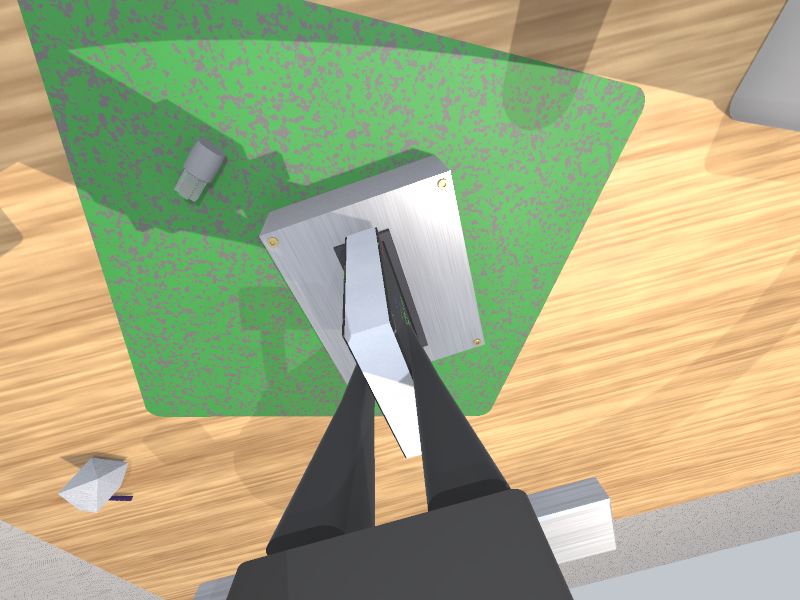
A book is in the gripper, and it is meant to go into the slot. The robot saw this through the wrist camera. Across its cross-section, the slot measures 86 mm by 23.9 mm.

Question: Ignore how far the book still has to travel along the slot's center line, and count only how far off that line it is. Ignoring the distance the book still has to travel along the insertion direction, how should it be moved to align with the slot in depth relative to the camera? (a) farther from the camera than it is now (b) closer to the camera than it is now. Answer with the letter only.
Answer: a
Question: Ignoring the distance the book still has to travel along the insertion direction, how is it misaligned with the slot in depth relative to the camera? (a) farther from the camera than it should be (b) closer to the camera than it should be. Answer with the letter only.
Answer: b
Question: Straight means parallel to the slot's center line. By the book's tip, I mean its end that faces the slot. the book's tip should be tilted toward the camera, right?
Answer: yes
